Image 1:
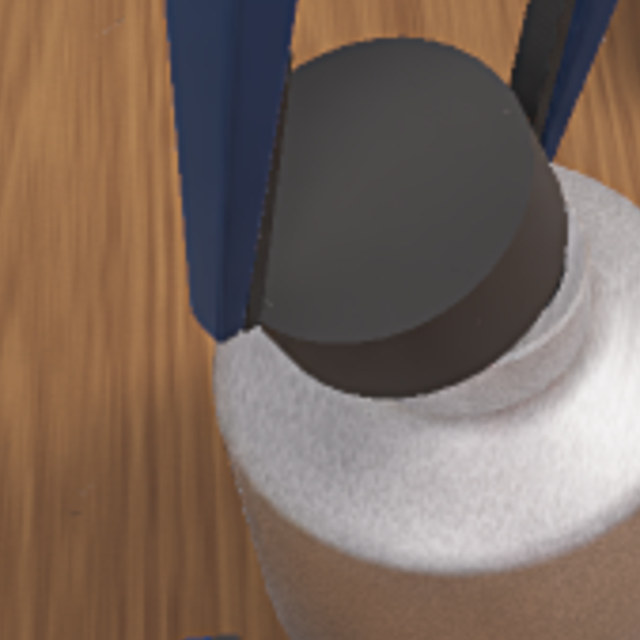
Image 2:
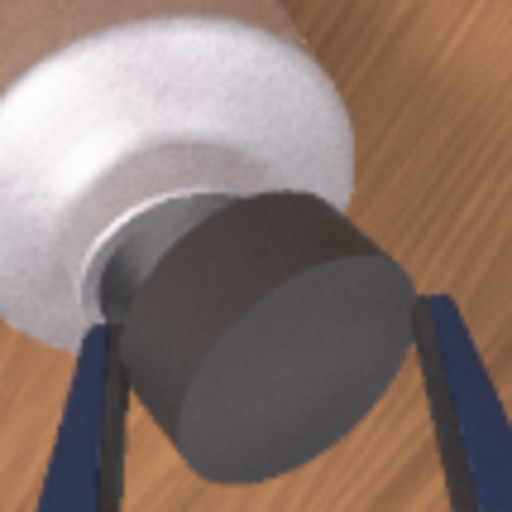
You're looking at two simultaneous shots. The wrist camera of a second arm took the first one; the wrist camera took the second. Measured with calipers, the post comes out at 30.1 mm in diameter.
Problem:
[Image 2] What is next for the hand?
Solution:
Tilt the gripped item's tail end 15° left and 6° closer to the camera, pivoting on its leading end. Shift the gripped item 5 mm left and 2 mm closer to the camera. Then push it straight on.
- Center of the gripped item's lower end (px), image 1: (410, 248)
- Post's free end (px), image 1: (456, 256)
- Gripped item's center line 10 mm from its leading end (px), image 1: (381, 206)
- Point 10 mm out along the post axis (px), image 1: (452, 201)
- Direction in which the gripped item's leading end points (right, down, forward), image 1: [0.26, 0.46, 0.85]
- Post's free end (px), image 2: (189, 283)
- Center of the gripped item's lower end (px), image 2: (239, 306)
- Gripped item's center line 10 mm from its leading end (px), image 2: (282, 352)
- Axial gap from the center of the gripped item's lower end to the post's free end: 5 mm
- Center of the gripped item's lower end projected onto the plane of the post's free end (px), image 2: (228, 281)
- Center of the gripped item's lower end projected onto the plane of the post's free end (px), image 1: (414, 275)

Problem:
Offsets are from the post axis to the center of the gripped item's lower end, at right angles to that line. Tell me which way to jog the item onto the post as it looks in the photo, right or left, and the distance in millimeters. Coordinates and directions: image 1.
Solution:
Right, 5 millimeters
